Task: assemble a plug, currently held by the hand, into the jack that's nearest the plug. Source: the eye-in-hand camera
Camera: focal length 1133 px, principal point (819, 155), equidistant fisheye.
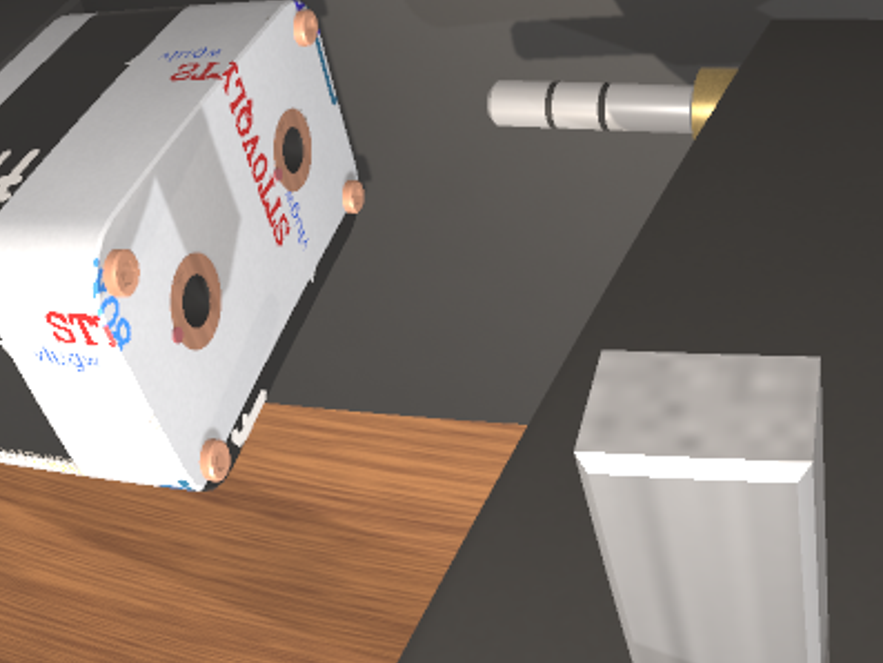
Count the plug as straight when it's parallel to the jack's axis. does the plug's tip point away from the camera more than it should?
yes
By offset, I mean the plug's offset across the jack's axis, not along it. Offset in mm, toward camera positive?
-1.5 mm
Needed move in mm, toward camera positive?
1.5 mm
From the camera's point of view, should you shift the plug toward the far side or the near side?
The near side
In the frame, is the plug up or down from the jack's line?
It's up from the line in the frame.
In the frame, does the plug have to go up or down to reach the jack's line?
It has to go down in the frame.
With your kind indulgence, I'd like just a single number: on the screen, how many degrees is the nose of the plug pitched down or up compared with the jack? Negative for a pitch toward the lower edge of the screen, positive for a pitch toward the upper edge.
+3°
